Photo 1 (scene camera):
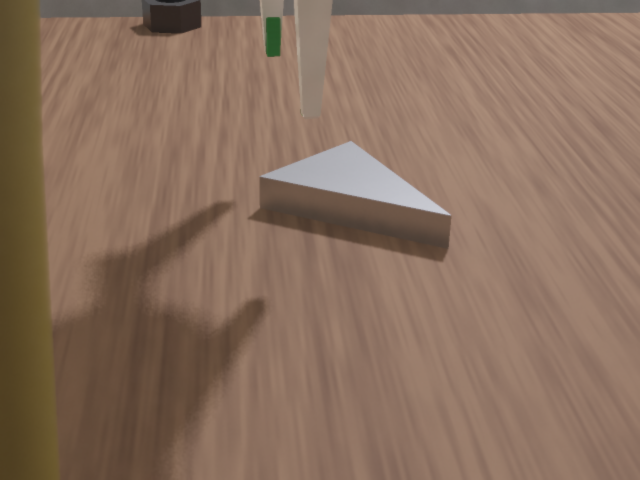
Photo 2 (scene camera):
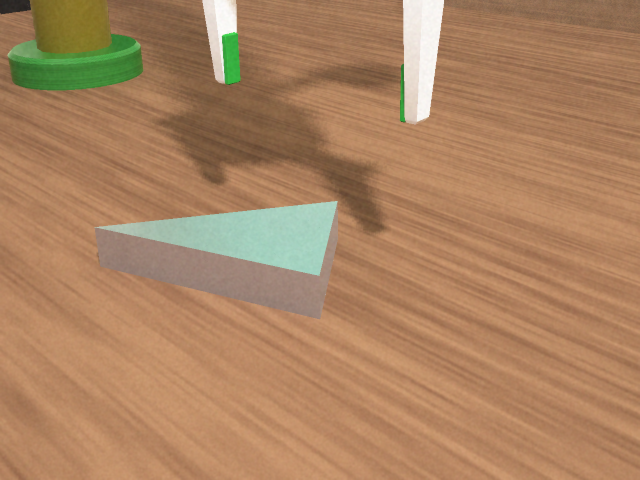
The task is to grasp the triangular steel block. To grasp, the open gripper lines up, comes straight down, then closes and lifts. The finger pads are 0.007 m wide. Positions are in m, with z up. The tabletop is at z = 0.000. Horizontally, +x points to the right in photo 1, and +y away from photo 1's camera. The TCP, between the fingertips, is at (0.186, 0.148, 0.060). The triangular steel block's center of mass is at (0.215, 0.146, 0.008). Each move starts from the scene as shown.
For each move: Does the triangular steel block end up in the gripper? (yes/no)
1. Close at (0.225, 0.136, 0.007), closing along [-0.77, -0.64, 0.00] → yes
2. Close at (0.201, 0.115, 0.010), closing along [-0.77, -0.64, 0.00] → no
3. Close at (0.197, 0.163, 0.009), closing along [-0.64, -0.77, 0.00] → yes
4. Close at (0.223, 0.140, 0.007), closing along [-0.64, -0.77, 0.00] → yes
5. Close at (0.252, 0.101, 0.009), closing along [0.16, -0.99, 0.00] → no
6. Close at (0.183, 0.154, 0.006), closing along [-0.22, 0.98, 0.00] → no
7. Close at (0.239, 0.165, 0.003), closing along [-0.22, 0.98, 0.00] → no
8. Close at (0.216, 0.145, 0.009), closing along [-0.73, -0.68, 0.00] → yes
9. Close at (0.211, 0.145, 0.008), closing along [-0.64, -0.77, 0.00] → yes
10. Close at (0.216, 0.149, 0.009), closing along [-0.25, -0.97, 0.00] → yes
